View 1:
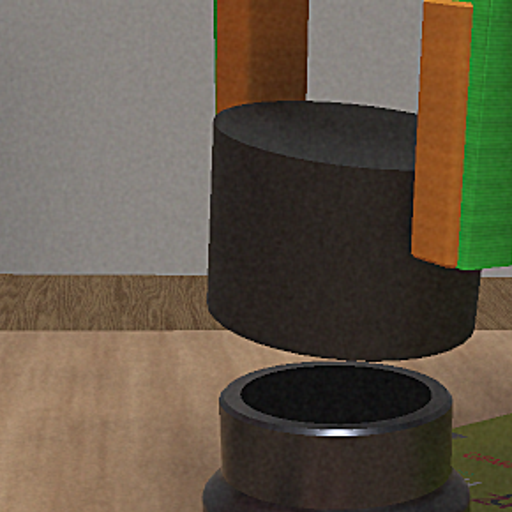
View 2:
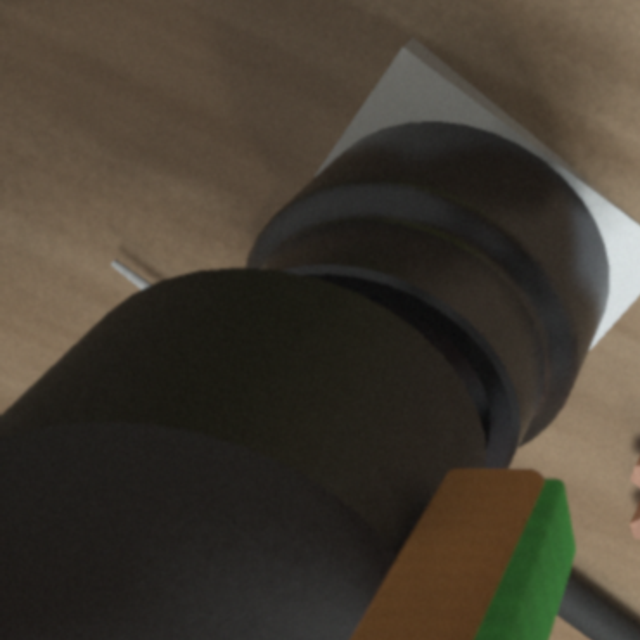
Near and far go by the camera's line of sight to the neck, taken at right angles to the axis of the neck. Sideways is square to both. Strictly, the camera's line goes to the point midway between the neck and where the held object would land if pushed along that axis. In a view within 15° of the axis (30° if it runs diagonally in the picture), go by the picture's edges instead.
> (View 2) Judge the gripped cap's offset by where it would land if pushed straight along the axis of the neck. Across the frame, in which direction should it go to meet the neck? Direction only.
right

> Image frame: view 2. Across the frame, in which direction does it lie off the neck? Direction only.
left

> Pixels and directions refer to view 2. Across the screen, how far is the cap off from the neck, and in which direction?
4 mm to the left

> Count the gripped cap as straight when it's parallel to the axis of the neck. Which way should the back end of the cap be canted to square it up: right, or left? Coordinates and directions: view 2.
It should be canted left.

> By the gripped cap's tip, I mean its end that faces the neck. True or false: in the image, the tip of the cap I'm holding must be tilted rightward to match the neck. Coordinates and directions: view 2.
True

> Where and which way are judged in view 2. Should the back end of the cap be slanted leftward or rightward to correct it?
It should be slanted leftward.

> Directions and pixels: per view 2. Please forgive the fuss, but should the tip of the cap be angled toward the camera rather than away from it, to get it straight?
Yes

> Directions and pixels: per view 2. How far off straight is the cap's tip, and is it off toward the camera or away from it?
4.9°, away from the camera

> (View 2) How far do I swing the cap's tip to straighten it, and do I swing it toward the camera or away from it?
4.9°, toward the camera
